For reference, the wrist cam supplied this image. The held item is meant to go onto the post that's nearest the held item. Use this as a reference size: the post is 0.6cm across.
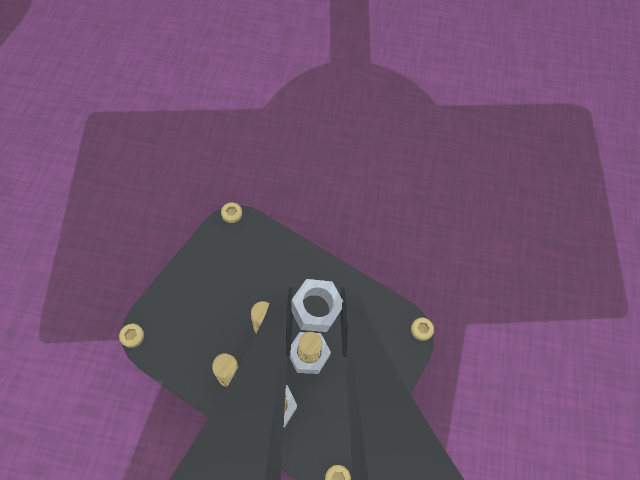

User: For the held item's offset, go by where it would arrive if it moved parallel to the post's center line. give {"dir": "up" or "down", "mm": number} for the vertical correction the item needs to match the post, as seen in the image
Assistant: {"dir": "down", "mm": 2.5}
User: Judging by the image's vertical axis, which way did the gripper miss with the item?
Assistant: Up
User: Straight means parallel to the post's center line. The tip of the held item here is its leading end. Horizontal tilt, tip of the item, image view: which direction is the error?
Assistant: Left
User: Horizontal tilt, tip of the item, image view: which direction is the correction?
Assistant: Right
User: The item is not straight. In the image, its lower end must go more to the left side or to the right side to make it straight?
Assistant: right
